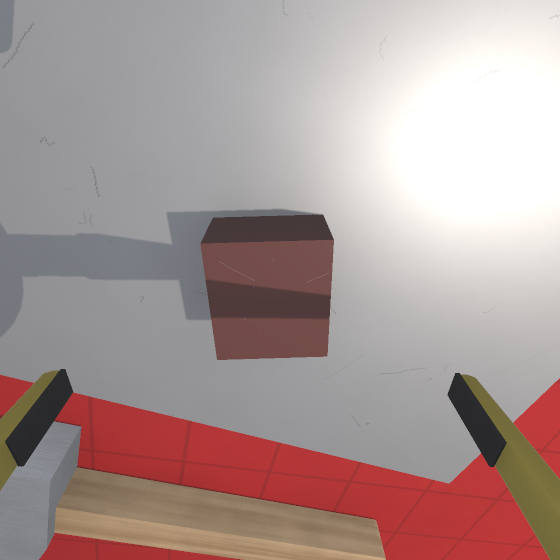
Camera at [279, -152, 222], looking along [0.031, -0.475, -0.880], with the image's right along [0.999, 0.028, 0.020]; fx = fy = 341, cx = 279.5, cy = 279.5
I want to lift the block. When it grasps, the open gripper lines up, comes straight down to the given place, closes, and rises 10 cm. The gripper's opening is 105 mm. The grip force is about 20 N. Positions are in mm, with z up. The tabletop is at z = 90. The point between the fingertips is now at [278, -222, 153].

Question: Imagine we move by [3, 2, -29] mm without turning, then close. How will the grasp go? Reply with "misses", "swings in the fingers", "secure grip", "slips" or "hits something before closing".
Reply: misses
